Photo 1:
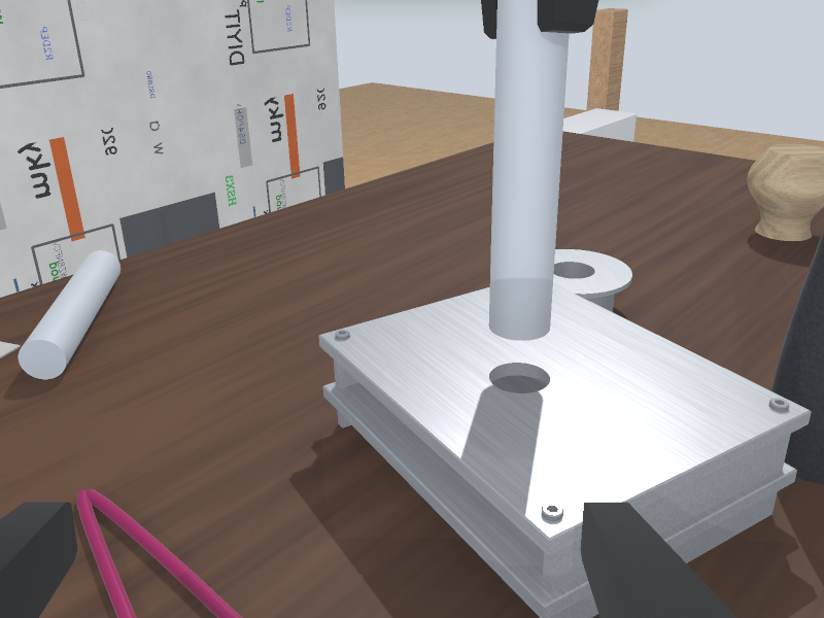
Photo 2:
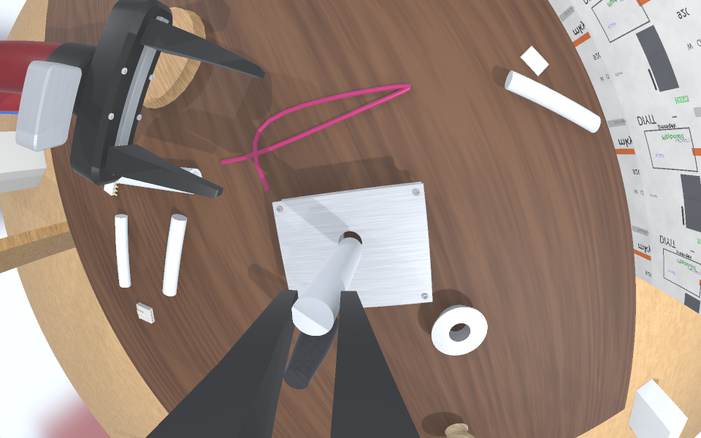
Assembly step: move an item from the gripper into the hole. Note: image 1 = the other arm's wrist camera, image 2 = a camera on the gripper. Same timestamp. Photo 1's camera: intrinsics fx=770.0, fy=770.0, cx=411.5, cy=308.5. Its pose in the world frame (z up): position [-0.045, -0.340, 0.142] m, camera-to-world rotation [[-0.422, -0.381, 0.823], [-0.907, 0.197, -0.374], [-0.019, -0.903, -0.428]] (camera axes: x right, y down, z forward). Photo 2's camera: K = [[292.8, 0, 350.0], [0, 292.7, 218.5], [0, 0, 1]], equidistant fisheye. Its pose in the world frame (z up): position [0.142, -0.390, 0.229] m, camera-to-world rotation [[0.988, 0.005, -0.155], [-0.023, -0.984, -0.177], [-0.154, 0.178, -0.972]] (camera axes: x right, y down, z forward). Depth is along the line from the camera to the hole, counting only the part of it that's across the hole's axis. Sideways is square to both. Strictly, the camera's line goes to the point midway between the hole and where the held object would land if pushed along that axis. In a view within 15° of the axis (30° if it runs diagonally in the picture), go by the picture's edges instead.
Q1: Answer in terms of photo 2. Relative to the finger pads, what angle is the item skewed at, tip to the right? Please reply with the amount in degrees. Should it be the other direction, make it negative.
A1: 9
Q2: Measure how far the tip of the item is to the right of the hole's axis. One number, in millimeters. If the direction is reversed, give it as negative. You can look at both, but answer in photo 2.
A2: 2
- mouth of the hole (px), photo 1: (519, 377)
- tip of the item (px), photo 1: (519, 326)
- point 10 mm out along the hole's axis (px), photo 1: (520, 345)
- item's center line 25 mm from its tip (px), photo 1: (523, 239)
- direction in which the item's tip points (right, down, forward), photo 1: [0.02, 0.90, 0.43]
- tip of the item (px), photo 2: (350, 249)
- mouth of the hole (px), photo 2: (350, 242)
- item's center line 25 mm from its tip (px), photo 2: (343, 261)
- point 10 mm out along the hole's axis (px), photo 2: (347, 246)
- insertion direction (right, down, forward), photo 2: [0.15, -0.18, 0.97]
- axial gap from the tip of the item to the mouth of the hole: 15 mm
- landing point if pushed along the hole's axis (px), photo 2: (353, 243)
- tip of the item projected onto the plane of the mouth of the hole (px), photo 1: (517, 373)
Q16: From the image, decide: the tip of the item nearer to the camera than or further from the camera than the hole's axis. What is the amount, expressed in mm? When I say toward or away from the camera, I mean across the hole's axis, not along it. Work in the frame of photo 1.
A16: 2 mm further
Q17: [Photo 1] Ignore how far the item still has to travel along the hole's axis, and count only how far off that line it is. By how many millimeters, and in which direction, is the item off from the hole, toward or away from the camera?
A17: 2 mm away from the camera
